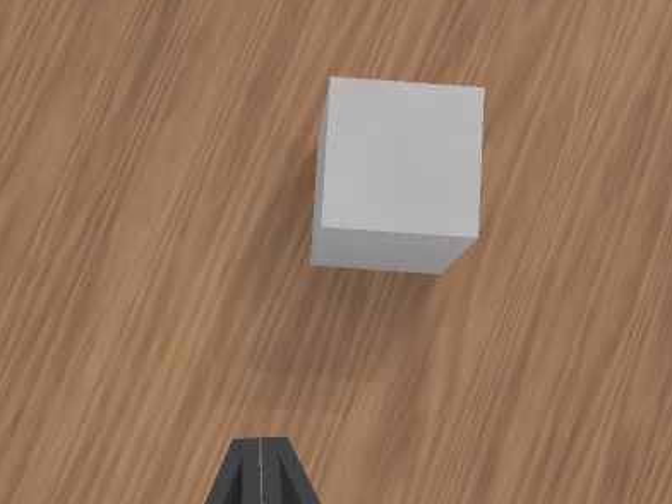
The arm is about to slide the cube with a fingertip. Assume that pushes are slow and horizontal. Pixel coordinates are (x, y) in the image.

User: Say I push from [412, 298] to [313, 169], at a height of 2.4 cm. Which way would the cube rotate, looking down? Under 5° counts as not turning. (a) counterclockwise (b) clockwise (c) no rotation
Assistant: b
